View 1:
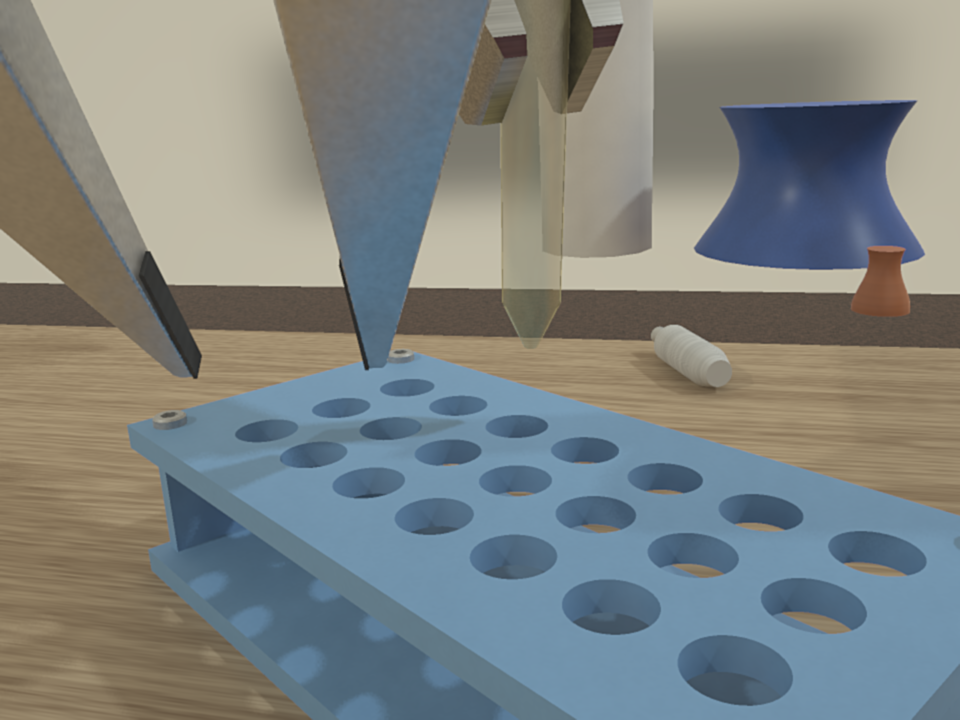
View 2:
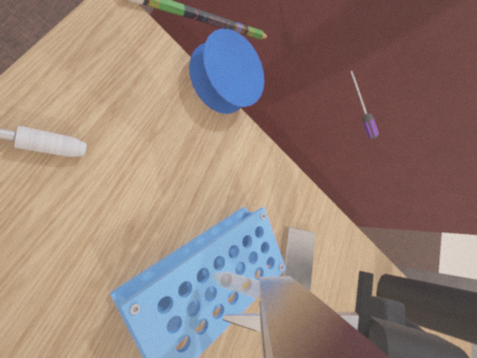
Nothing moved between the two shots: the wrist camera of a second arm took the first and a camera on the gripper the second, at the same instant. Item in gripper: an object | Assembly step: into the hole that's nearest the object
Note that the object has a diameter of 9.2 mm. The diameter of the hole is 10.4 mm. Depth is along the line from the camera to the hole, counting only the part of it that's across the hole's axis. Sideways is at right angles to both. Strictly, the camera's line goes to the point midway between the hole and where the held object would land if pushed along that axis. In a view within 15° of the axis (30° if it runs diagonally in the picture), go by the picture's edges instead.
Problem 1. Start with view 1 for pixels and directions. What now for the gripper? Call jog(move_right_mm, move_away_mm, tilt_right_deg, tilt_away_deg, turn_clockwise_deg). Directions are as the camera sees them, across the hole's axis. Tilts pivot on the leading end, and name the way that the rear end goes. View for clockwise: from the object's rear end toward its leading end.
jog(-2.6, -1.0, -2, 15, 0)
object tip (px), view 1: (530, 345)
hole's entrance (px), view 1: (516, 426)
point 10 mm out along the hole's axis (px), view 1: (515, 368)
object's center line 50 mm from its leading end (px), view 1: (534, 18)
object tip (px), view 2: (213, 275)
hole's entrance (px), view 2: (203, 275)
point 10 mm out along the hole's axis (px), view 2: (211, 279)
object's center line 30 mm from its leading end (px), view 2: (252, 287)
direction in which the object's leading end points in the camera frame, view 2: [-0.80, 0.00, 0.60]
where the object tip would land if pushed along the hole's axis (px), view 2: (203, 271)
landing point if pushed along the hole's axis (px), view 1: (532, 423)
